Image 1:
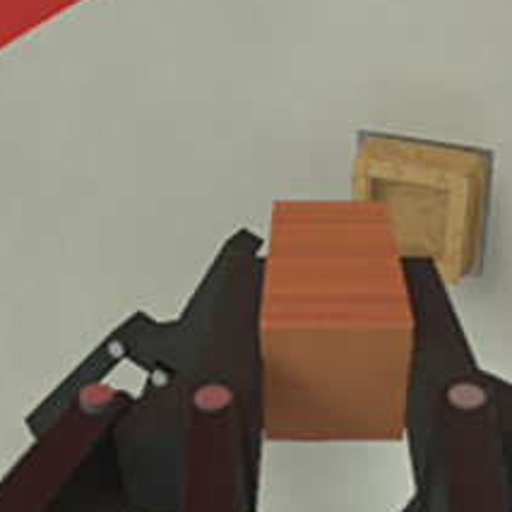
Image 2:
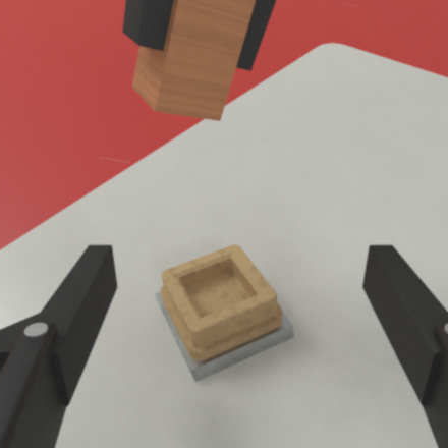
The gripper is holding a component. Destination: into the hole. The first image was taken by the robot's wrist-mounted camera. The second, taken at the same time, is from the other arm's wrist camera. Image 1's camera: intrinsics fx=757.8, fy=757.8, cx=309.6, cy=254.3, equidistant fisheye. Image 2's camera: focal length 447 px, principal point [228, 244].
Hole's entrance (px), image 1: [405, 223]
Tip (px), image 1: [329, 250]
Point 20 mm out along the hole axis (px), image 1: [383, 253]
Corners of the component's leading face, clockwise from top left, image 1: [273, 199], [385, 200], [380, 296], [275, 297]
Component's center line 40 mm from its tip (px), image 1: [334, 367]
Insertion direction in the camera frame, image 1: [0.39, -0.42, 0.82]
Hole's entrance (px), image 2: [216, 283]
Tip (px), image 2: [175, 104]
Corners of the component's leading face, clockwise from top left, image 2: [132, 87], [192, 97], [220, 121], [154, 111]
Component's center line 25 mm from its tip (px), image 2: [195, 19]
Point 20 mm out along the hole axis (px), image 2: [212, 243]
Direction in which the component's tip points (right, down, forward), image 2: [-0.29, 0.83, 0.49]
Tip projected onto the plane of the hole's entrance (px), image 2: [197, 250]
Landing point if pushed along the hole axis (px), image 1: [414, 154]
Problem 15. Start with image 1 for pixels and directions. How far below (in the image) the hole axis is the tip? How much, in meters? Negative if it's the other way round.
-0.021
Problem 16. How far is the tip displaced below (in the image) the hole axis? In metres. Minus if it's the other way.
-0.021
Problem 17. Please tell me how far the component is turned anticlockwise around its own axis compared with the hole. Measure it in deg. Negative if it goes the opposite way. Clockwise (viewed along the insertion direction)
0.7
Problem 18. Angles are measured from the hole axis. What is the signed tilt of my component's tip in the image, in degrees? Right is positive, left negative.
-23.1°
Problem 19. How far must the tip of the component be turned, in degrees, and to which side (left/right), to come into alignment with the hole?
23.1 degrees, right
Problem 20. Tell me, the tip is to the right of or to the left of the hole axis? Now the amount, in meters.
Right, 0.001 m
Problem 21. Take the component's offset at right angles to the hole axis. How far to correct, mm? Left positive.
1 mm
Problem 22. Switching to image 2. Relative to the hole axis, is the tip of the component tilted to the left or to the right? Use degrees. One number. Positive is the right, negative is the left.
-21.7
